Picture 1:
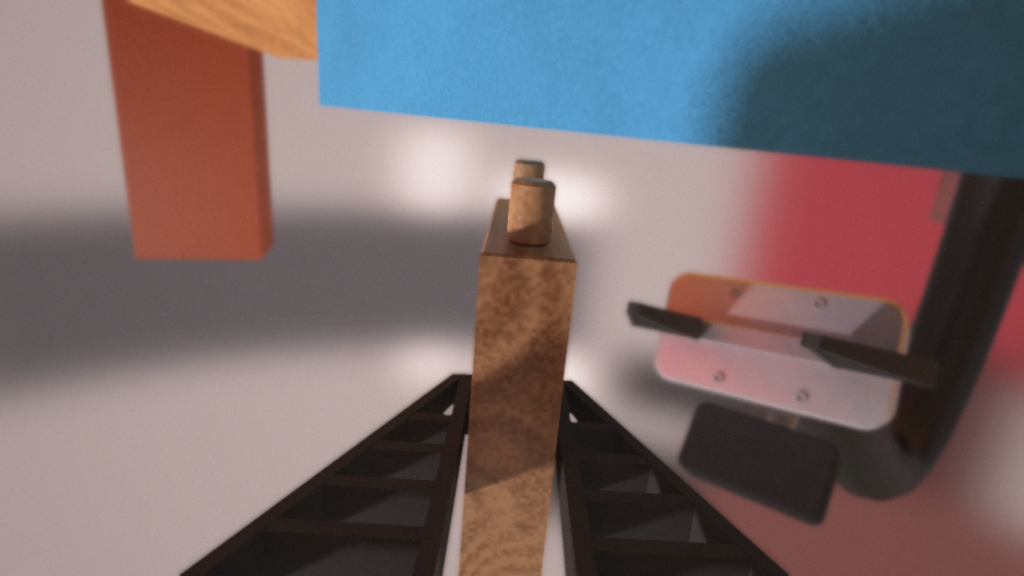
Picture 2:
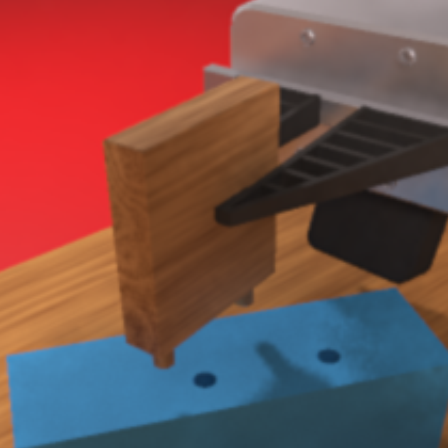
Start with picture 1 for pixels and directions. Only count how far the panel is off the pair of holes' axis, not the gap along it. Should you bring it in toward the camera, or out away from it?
In toward the camera

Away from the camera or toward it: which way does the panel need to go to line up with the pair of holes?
toward

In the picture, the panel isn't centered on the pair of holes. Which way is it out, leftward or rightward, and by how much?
Leftward, 19.3 mm

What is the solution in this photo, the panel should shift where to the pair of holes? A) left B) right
B

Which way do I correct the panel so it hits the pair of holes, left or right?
right
